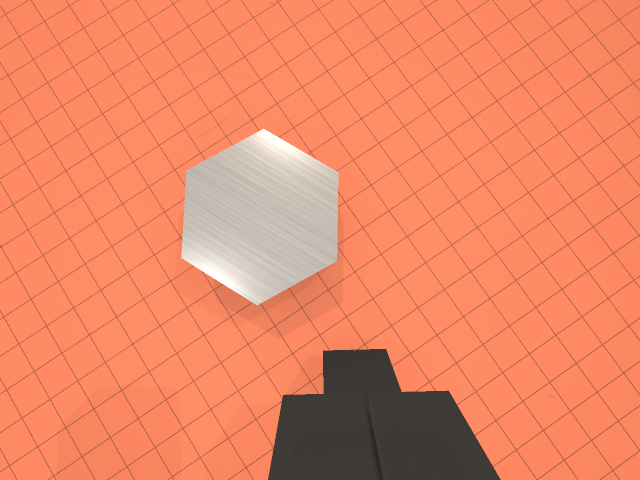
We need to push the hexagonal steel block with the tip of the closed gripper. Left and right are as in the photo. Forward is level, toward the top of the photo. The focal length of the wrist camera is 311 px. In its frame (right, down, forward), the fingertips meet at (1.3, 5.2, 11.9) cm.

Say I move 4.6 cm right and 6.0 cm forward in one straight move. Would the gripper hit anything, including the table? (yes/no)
no

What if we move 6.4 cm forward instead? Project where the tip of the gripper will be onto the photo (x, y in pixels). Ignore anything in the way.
(353, 210)
